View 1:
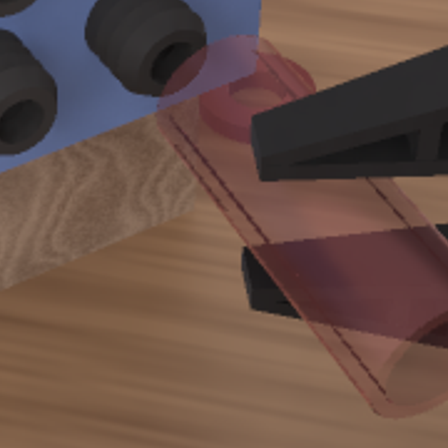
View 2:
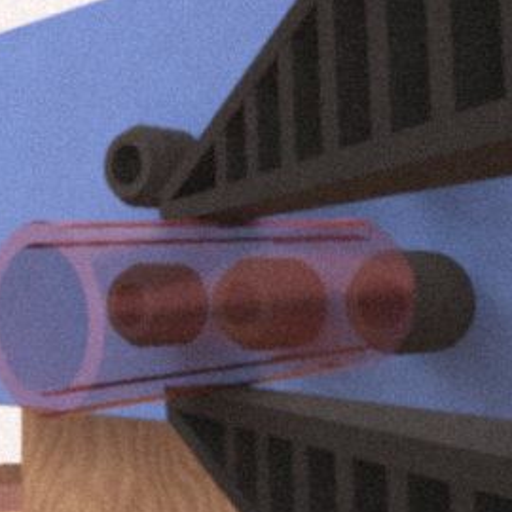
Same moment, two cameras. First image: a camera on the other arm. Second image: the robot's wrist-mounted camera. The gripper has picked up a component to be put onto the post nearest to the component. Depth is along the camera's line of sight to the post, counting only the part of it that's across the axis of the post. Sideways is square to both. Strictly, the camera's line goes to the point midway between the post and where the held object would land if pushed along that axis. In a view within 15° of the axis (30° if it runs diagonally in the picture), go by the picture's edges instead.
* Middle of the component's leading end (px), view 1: (217, 90)
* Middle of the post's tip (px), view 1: (172, 63)
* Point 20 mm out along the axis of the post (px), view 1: (250, 143)
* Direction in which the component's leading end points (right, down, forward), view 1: [-0.41, -0.61, 0.67]
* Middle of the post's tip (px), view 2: (381, 302)
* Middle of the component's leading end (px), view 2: (350, 292)
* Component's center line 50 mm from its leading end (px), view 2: (60, 317)
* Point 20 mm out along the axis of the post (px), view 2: (297, 304)
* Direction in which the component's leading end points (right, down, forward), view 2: [0.77, -0.01, 0.64]
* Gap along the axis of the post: 9.7 mm
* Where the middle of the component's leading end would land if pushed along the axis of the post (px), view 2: (389, 292)
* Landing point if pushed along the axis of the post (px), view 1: (180, 53)

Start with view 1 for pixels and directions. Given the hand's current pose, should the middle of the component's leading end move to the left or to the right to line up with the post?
Left

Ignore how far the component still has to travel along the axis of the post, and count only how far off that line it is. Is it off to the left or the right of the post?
right

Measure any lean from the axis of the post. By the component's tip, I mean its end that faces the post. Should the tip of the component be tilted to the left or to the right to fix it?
The tip should be tilted to the left.

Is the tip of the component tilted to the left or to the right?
The tip is tilted to the right.

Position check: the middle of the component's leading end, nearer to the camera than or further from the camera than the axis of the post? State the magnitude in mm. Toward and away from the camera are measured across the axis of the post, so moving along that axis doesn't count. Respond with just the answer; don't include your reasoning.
Nearer, 0.5 mm

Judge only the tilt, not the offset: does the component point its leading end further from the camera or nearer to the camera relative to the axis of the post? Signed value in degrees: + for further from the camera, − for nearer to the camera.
-1
